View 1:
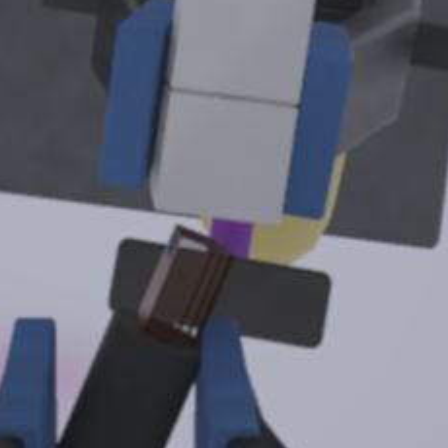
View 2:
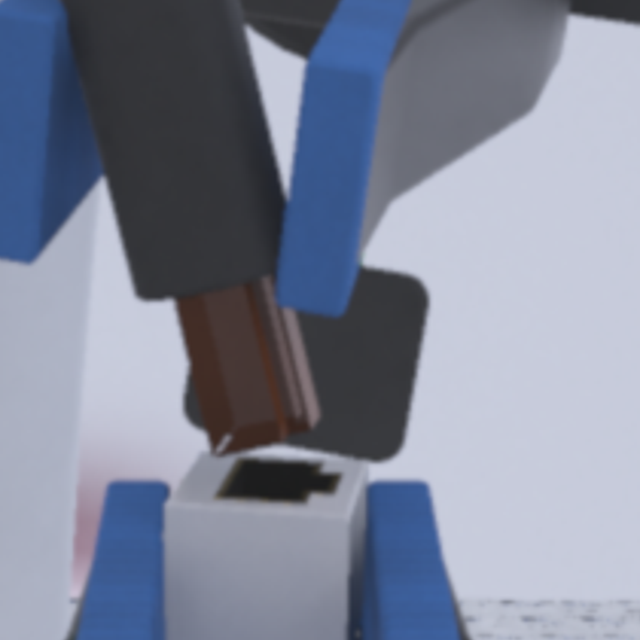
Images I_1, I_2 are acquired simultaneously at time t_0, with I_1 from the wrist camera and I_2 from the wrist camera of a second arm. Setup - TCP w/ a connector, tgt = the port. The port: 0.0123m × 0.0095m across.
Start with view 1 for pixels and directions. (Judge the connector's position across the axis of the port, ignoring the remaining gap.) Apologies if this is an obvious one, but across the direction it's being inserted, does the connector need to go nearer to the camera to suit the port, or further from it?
nearer
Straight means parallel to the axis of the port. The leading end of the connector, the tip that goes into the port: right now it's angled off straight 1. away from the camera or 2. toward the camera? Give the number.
1
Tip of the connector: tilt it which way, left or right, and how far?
15° to the left
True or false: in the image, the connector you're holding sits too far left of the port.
True
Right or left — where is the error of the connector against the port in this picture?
Left
